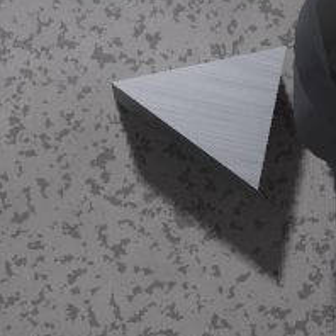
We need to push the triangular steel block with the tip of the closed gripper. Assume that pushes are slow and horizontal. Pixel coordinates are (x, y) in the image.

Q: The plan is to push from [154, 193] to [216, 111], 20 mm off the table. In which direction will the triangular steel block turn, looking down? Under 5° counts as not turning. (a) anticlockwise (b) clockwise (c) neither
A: c
